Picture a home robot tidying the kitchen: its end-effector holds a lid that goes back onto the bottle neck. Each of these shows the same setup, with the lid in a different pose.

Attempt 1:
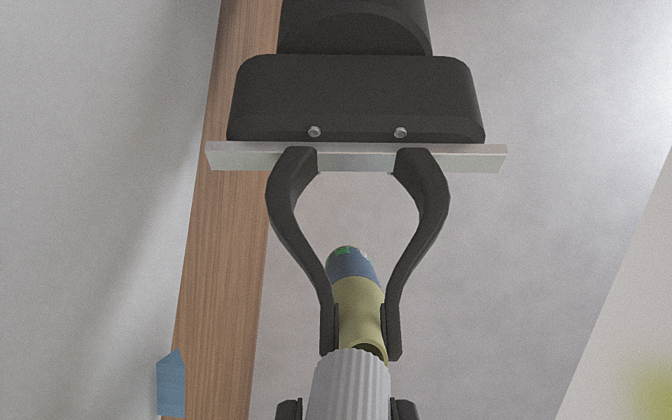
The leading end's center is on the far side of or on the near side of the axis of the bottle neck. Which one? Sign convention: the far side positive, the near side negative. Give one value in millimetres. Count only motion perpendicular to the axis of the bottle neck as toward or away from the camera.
0.1
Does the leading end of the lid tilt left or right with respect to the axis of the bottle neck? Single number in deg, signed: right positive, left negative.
9
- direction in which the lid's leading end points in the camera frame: [0.10, -0.41, 0.91]

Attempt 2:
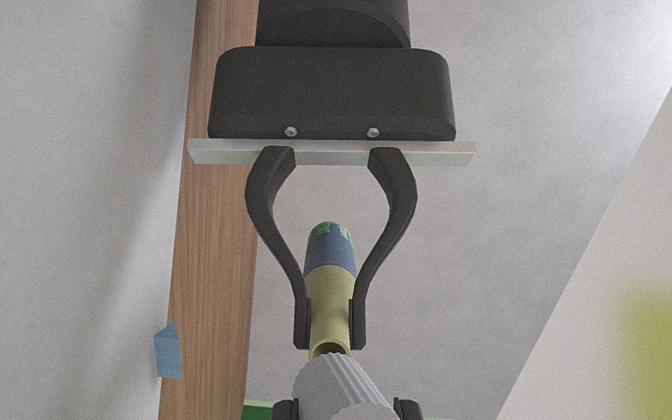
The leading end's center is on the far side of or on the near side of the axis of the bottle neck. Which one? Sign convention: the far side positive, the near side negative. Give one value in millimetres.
-8.0
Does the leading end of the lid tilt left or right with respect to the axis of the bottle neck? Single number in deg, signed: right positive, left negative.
-15
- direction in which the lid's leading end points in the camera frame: [-0.26, -0.09, 0.96]

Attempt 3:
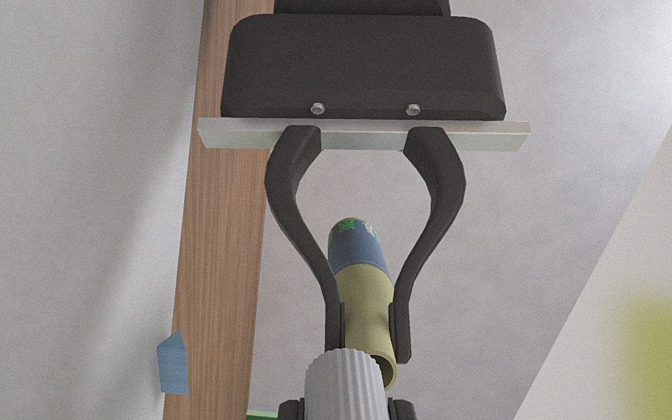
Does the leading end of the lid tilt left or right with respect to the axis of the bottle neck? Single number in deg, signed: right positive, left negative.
-1
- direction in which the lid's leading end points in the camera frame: [-0.04, -0.40, 0.92]

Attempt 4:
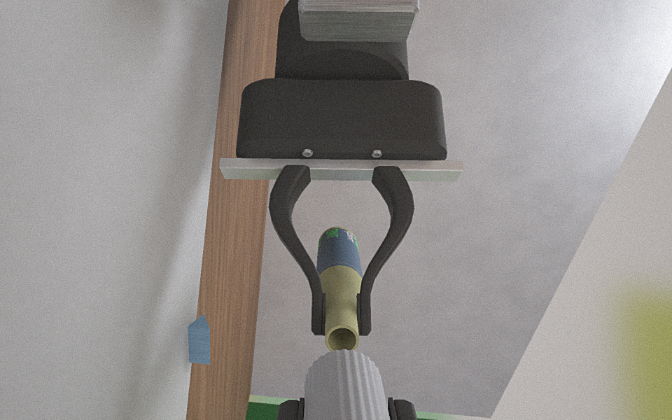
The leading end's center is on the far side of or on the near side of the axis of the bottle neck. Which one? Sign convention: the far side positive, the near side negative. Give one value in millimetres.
-23.1
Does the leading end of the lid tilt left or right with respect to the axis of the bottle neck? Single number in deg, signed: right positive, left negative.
-2
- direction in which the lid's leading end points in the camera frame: [-0.04, -0.26, 0.97]

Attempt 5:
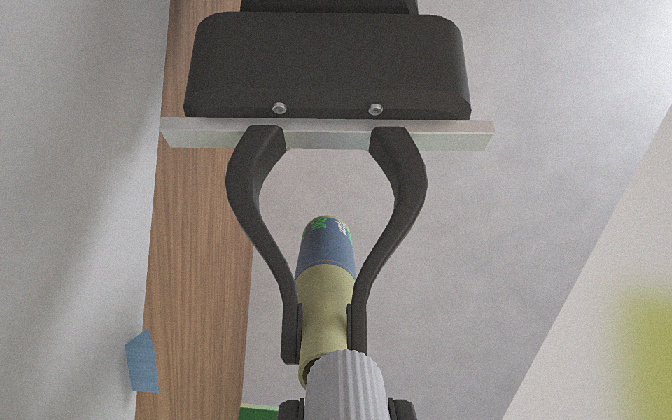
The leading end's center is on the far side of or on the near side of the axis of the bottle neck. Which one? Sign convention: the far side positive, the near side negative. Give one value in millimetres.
1.0
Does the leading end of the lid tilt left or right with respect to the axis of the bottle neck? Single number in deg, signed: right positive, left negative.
0
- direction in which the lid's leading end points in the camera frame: [-0.01, -0.26, 0.97]
